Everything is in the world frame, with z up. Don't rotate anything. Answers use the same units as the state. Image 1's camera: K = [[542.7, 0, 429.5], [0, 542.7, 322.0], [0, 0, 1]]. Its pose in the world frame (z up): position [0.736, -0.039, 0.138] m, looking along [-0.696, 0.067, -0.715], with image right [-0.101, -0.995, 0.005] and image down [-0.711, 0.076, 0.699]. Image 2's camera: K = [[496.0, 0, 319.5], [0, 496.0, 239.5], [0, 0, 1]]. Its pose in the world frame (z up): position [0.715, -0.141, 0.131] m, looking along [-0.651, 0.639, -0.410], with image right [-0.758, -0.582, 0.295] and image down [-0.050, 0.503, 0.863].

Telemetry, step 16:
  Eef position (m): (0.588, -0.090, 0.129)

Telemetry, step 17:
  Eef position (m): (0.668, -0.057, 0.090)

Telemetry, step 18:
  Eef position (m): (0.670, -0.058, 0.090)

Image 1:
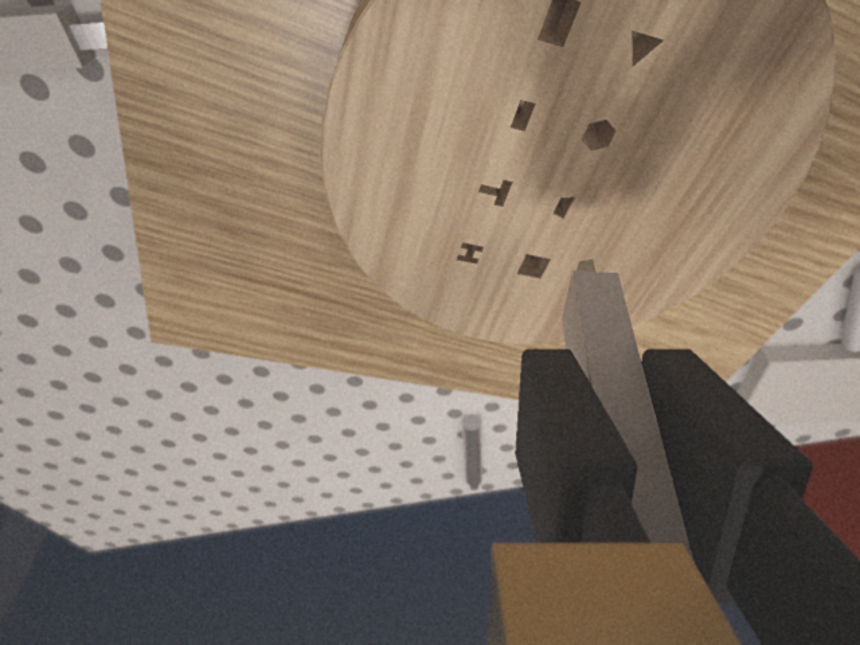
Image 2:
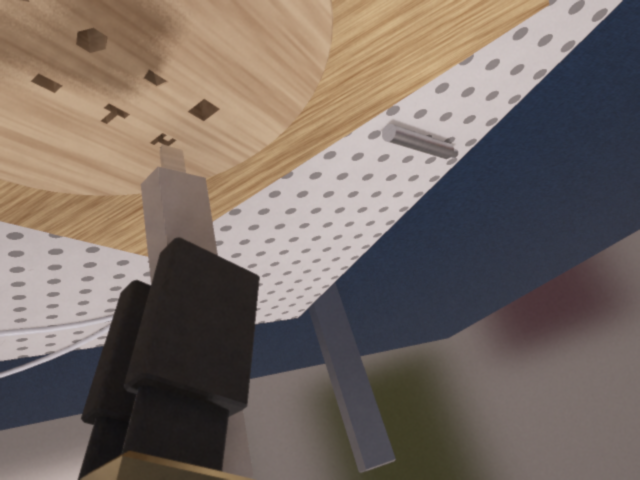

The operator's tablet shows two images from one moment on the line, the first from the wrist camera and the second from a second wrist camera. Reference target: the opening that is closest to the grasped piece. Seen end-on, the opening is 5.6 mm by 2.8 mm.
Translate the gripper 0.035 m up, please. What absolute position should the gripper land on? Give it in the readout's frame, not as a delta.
(0.670, -0.058, 0.125)

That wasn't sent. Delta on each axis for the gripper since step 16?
(0.082, 0.032, -0.039)

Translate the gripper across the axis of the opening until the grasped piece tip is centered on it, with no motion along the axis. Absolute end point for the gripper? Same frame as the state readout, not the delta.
(0.670, -0.058, 0.090)
